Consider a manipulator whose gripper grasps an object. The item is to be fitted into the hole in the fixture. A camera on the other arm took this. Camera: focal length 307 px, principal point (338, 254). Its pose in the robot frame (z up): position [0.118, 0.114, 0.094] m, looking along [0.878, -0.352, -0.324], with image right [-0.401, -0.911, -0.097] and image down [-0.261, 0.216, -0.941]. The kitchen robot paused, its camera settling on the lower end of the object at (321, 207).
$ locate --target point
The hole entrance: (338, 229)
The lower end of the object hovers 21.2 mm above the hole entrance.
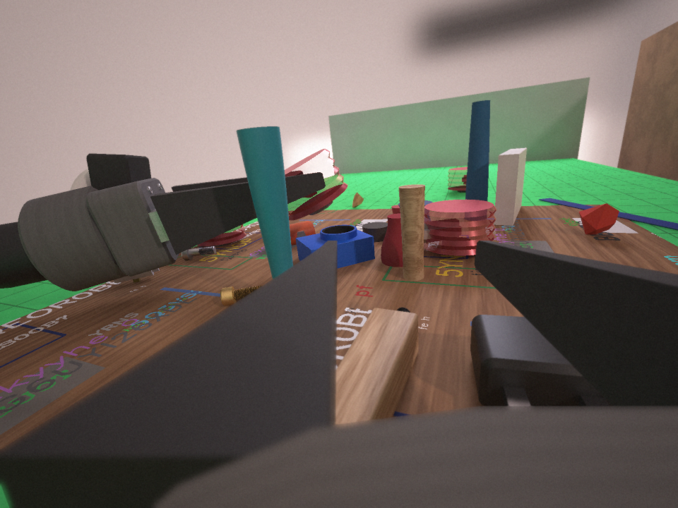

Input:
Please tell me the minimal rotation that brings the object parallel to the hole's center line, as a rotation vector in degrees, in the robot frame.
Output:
[23, -5, 0]
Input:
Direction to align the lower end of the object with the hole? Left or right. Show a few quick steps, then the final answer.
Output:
Bottom at (321, 207), hole at (338, 229)
Gap along the axis ≈ 21.2 mm
Pushed straight in, it lands at (324, 231)
Its miss has a component of 14.4 px left
Scale that way ≈ 1.14 px/mm
Offset = 14.4 / 1.14 = 12.6 mm
So: right
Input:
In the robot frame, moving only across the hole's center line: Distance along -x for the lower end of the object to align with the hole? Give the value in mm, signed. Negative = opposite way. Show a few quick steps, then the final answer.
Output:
Move right ≈ 12.7 mm, along [-0.36, -0.93, 0.00]
Move farther from the camera ≈ 3.5 mm, along [0.93, -0.36, 0.00]
x: 12.7 × -0.36 + 3.5 × 0.93 = -1.3 mm
So: +1.3
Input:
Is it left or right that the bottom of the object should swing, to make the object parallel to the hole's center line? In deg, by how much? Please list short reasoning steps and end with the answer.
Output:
Bottom at (321, 207)
30 mm back along its center line: (302, 176)
If it were straight, that would be at (316, 171)
The difference has a component of 14.4 px left
At about 1.23 px/mm, that's 14.4 / 1.23 = 11.7 mm
Its upper end leans asin(11.7 / 30) = 23° that way, so its bottom points right
So: 23° left
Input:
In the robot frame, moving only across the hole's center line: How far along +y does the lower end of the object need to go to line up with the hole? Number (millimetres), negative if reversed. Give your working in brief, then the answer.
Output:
Move right ≈ 12.7 mm, along [-0.36, -0.93, 0.00]
Move farther from the camera ≈ 3.5 mm, along [0.93, -0.36, 0.00]
y: 12.7 × -0.93 + 3.5 × -0.36 = -13.1 mm
So: -13.1
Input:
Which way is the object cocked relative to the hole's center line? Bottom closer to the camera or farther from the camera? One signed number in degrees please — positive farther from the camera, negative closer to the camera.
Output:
+4
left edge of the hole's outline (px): (323, 231)
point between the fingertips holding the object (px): (312, 177)
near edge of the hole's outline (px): (339, 233)
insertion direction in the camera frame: [0.10, 0.94, 0.32]
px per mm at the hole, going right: 1.1
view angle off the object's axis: 77°
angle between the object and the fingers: 74°
